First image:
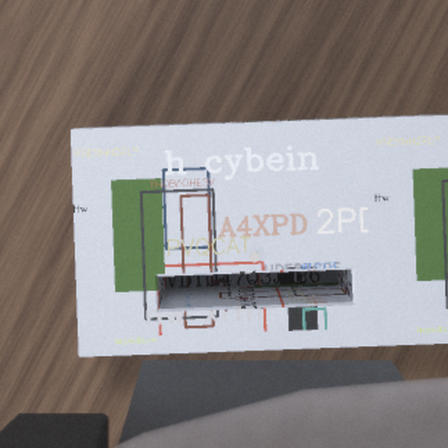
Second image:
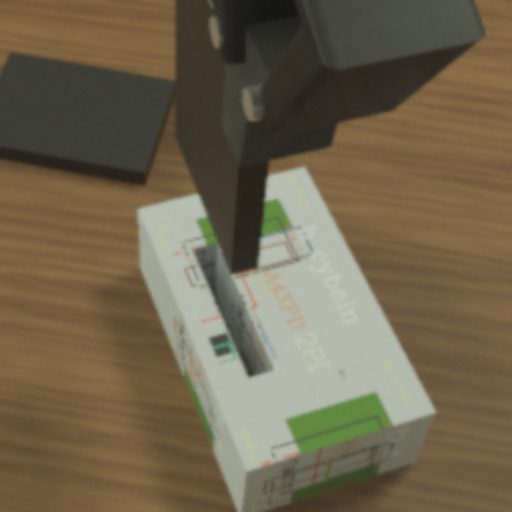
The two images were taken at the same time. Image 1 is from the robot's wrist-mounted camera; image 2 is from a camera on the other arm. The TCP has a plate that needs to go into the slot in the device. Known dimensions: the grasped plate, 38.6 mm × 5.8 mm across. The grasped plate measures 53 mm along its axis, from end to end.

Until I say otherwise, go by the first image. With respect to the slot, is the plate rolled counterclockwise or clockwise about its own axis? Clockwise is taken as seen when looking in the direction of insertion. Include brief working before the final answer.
Across its leading end, its midline runs from (142, 378) to (390, 378)
Matched to the slot, that would run from (142, 383) to (390, 374)
So it's rolled about 2° clockwise
So: clockwise
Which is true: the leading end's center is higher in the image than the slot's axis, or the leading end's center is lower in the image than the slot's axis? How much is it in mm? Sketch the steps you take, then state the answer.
Leading end at (266, 378), slot at (255, 289)
Gap along the axis ≈ 40.5 mm
Pushed straight in, it lands at (254, 317)
Its miss has a component of 27.8 px down in the image
Scale that way ≈ 4.95 px/mm
Offset = 27.8 / 4.95 = 5.6 mm
So: lower, 5.6 mm
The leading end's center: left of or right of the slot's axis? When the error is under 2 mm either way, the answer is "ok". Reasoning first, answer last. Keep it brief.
Leading end at (266, 378), slot at (255, 289)
Gap along the axis ≈ 40.5 mm
Pushed straight in, it lands at (254, 317)
Its miss has a component of 1.5 px left
Scale that way ≈ 4.94 px/mm
Offset = 1.5 / 4.94 = 0.3 mm
So: ok
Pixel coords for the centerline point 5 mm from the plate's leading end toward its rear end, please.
(268, 388)
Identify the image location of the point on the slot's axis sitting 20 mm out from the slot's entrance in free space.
(261, 312)
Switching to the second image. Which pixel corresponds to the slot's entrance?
(232, 307)
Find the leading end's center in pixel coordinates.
(215, 201)
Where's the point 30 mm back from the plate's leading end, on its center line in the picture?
(220, 95)
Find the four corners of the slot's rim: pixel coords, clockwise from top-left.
(192, 249), (217, 242), (275, 369), (248, 377)
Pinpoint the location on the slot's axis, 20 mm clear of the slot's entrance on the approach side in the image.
(236, 256)
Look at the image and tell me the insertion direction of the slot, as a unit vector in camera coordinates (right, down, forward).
[-0.03, 0.55, 0.83]
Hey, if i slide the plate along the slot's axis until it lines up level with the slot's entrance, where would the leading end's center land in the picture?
(209, 311)
